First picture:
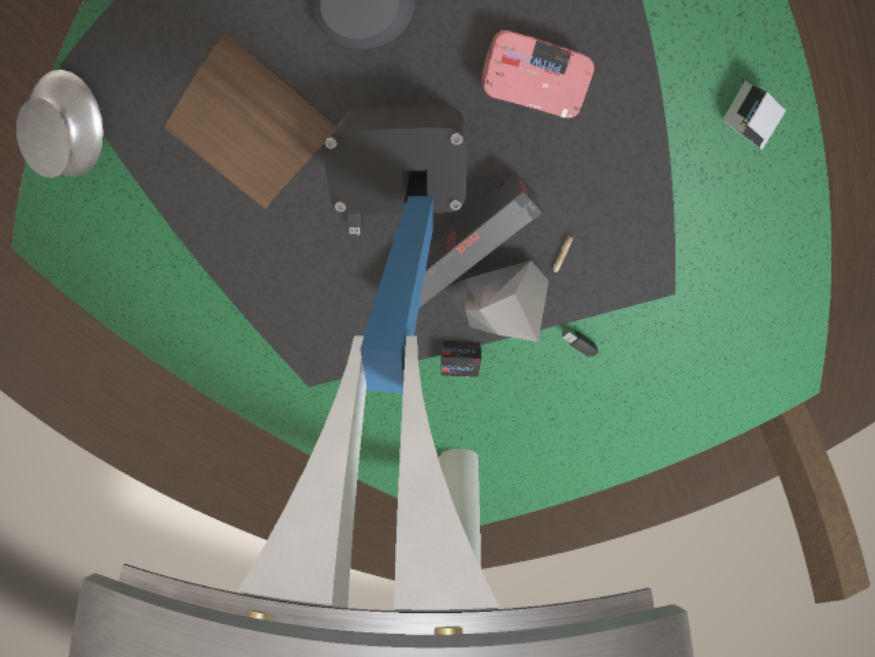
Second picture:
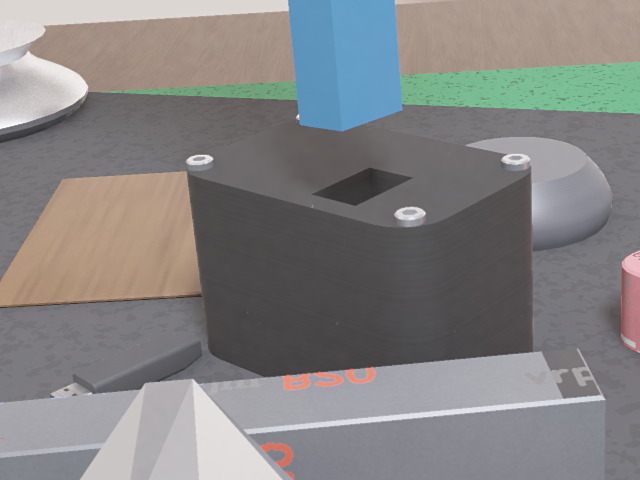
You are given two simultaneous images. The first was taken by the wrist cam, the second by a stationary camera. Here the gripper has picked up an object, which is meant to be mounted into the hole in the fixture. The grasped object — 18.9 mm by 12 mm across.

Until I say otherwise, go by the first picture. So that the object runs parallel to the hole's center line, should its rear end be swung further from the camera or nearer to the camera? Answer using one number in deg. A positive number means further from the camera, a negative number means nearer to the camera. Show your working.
Tip at (420, 213)
50 mm back along its center line: (407, 268)
If it were straight, that would be at (414, 272)
The difference has a component of 3.0 px nearer to the camera
At about 1.97 px/mm, that's 3.0 / 1.97 = 1.5 mm
Its rear end leans asin(1.5 / 50) = 2° that way, so its tip points further from the camera
So: 2
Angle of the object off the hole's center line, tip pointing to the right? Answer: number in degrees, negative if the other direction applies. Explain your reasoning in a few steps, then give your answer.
Tip at (420, 213)
50 mm back along its center line: (407, 268)
If it were straight, that would be at (414, 272)
The difference has a component of 7.6 px to the left
At about 2.46 px/mm, that's 7.6 / 2.46 = 3.1 mm
Its rear end leans asin(3.1 / 50) = 4° that way, so its tip points to the right
So: 4
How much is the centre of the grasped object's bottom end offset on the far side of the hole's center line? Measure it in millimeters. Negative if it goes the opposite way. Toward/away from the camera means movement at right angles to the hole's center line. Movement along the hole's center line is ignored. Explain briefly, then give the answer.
The first picture: tip at (420, 213), hole at (415, 187)
The second picture: tip at (351, 117), hole at (362, 186)
Let g be the gap along the axis, d the offset away from the first picture's camera, and s the offset to the right in the first picture
s ≈ 4.8 mm
In the first picture it looks 12.9 mm out along the axis: 0.43 g + 0.9 d - 0.02 s = 12.9
In the second picture it looks 14.5 mm out along the axis: 0.94 g - 0.22 d - 0.27 s = 14.5
Solving: g = 18.2 mm, d = 5.8 mm
So: 5.8
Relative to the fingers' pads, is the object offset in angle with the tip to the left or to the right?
Right
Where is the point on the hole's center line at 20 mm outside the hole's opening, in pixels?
(412, 204)
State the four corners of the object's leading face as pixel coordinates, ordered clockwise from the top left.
(408, 196), (432, 197), (432, 230), (409, 229)
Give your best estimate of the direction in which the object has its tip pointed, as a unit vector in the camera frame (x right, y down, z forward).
[0.09, -0.68, 0.72]
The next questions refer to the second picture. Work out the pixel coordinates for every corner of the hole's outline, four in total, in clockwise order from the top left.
(310, 194), (369, 167), (413, 177), (355, 206)
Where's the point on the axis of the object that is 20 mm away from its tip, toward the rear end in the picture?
(343, 22)
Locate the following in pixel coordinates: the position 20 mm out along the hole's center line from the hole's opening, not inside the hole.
(356, 99)
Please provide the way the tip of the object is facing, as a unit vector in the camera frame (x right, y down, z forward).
[0.09, 0.94, 0.33]
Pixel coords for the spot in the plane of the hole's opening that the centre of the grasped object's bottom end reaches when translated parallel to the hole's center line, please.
(357, 198)
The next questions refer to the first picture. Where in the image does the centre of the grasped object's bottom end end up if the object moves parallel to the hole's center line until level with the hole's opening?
(422, 197)
